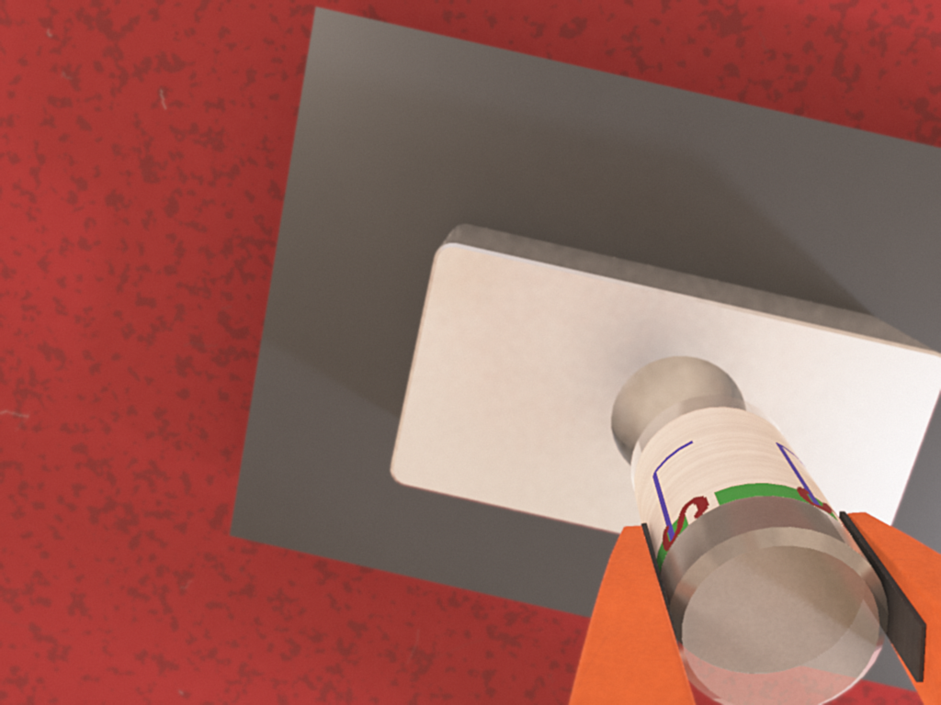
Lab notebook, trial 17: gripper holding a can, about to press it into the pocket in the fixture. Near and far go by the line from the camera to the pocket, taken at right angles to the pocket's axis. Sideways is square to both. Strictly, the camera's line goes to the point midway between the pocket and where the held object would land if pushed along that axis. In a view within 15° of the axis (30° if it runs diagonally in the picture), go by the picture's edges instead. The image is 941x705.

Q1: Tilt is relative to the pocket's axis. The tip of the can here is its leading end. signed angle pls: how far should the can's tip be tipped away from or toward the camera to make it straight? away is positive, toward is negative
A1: +3°
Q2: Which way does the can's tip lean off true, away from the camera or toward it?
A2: Toward
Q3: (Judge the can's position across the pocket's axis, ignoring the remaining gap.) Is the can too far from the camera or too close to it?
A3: Too close to the camera, by 2.5 mm.
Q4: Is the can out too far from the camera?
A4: No
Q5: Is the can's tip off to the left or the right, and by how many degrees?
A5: The right, 2°
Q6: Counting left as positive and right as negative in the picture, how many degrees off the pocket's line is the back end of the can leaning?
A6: 2°
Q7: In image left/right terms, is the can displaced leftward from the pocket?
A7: No
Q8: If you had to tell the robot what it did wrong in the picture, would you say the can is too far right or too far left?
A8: I'd say it's too far right.
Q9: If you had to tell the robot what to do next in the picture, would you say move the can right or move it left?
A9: I'd say move it left.
